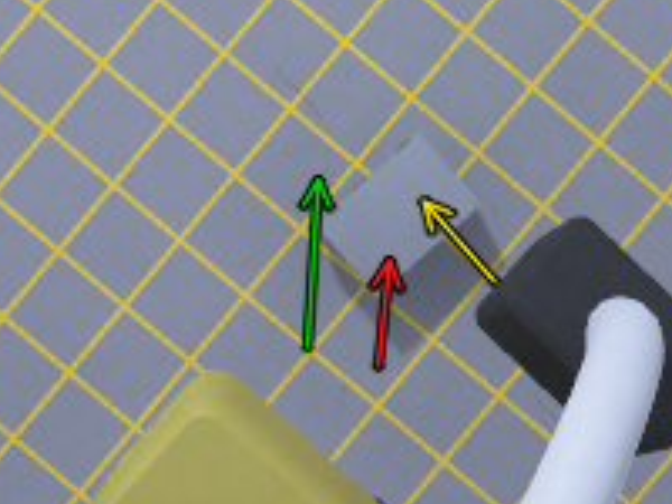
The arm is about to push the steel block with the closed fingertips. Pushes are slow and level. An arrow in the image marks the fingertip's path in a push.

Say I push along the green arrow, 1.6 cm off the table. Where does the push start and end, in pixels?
From (307, 348) to (318, 180)

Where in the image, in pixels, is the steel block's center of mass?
(396, 213)

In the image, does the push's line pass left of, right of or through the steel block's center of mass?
Left of it

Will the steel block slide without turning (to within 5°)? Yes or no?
No
